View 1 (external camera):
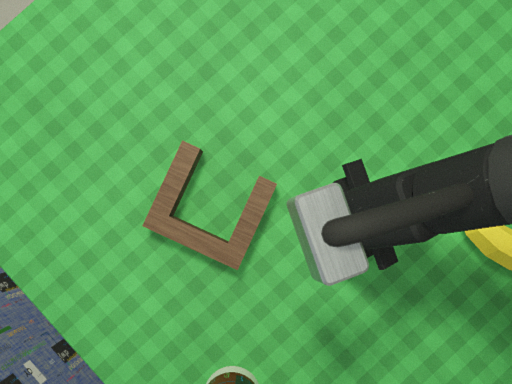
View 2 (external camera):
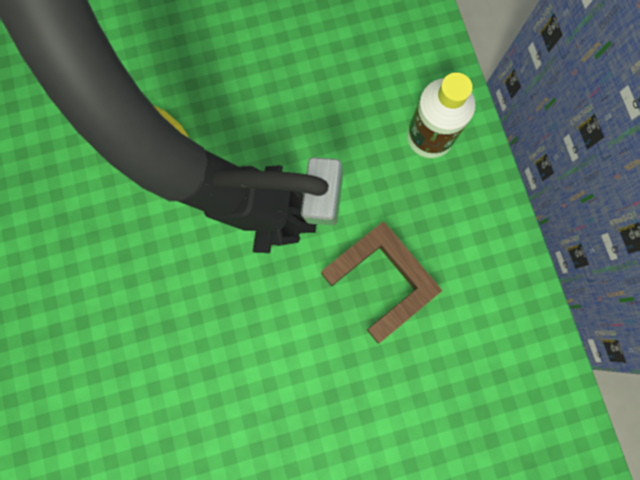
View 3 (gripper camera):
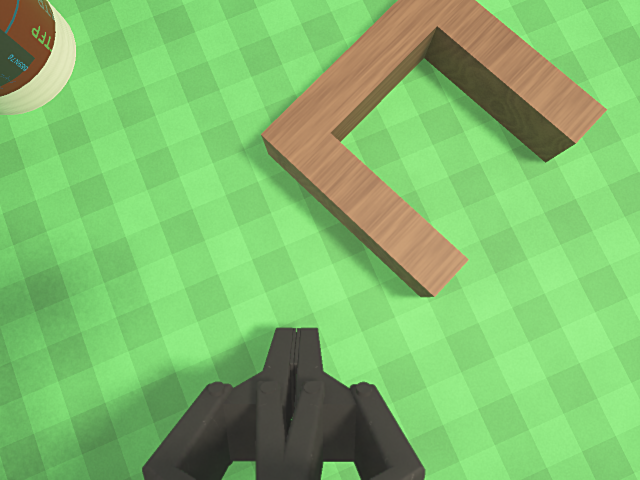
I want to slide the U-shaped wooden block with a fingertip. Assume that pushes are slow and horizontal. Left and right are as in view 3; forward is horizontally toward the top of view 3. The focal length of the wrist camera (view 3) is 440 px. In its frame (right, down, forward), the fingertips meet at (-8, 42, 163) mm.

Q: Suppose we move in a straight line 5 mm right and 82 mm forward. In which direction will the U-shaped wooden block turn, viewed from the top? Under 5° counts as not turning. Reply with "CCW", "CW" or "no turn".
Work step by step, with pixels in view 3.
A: The push goes from (297, 353) to (312, 141).
In view 3, it goes mostly up.
The center of mass is at (410, 119).
The push's line passes left of the center of mass.
Pushing up, left of the center of mass, turns it clockwise.
Answer: CW
